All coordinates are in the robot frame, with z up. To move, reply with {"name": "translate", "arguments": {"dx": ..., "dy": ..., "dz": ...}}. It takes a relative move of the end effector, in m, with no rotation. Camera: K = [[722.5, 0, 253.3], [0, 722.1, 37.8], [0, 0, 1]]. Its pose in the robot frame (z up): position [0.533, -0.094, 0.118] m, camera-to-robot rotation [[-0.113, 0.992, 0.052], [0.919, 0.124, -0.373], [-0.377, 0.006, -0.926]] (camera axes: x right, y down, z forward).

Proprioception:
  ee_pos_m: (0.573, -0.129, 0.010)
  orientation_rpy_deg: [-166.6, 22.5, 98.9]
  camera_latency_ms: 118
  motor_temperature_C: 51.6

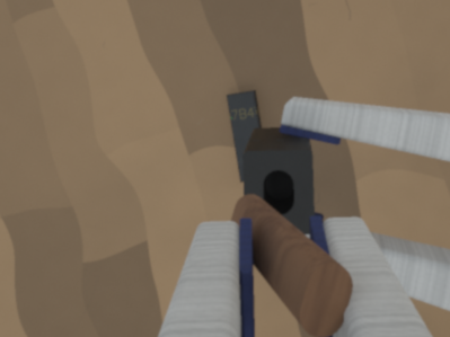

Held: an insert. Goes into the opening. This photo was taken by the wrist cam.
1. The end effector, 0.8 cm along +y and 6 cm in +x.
{"name": "translate", "arguments": {"dx": 0.060, "dy": 0.008, "dz": 0.000}}

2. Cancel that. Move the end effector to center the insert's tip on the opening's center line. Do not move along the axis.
{"name": "translate", "arguments": {"dx": 0.001, "dy": 0.005, "dz": -0.002}}
